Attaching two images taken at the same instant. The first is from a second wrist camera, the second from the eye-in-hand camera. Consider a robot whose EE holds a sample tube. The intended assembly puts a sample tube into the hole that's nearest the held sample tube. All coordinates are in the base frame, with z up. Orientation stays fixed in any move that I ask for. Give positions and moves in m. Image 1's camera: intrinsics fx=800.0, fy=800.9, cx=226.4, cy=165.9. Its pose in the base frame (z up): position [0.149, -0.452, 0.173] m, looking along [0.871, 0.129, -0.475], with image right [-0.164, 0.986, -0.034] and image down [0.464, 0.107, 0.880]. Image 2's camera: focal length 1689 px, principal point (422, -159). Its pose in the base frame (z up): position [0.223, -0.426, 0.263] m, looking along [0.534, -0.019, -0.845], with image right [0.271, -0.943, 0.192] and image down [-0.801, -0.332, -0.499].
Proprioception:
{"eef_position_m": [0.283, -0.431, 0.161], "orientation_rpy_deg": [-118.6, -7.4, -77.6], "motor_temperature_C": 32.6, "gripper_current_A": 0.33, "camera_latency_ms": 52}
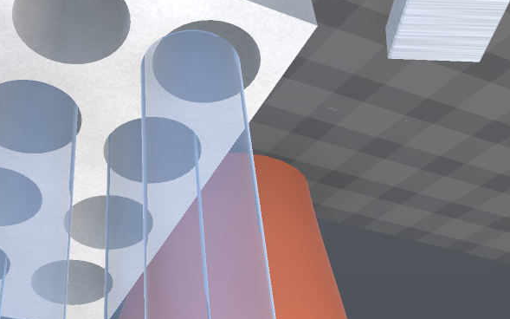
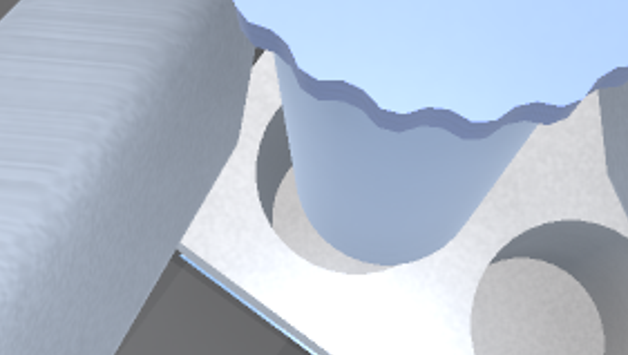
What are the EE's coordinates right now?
[0.283, -0.431, 0.161]
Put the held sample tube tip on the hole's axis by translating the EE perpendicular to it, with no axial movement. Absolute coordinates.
[0.282, -0.427, 0.160]
